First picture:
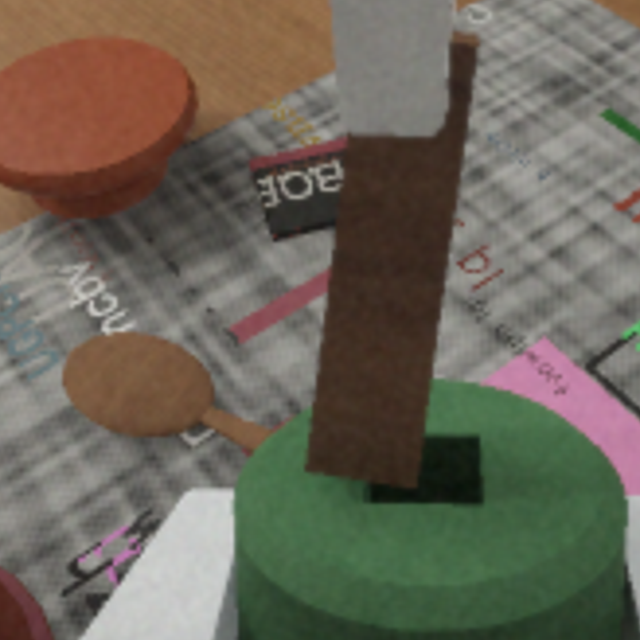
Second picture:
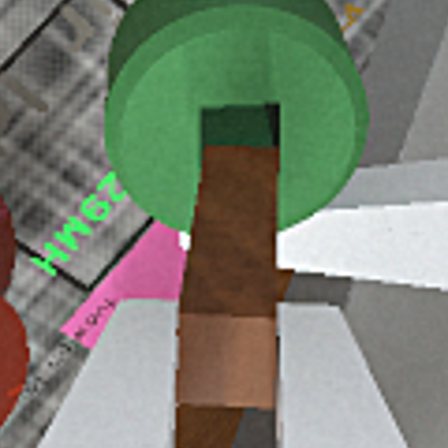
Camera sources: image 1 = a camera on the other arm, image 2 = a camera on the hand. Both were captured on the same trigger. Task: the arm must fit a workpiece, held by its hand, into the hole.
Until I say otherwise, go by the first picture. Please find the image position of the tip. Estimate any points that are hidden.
x=365, y=454

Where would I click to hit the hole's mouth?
x=424, y=467

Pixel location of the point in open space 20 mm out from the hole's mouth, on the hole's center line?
x=426, y=262

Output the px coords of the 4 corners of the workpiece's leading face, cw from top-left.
x=319, y=423, x=421, y=438, x=416, y=488, x=304, y=472

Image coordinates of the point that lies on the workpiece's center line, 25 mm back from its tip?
x=402, y=183

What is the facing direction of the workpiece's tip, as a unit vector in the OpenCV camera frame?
[-0.13, 0.98, 0.14]

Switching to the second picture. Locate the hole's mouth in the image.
x=239, y=140

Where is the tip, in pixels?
x=241, y=180

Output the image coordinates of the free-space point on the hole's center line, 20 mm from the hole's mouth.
x=255, y=233

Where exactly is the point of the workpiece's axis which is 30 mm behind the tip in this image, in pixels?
x=229, y=311

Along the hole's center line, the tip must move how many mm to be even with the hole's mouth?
1.3 mm

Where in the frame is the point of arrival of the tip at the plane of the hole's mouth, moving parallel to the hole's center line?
x=240, y=175

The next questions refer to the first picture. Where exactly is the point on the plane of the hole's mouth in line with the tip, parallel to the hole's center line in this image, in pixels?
x=365, y=467

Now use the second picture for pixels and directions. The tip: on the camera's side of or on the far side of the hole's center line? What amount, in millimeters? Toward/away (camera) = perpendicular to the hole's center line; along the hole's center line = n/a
far side, 5.2 mm

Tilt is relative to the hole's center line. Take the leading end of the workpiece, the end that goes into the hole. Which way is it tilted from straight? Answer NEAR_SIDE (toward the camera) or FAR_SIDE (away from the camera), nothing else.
FAR_SIDE

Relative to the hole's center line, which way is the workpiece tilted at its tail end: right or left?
left

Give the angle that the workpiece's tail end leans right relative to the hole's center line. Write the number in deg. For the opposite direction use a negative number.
-6

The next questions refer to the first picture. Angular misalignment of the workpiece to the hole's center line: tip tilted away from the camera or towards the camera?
towards

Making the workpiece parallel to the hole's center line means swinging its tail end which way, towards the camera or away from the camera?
towards
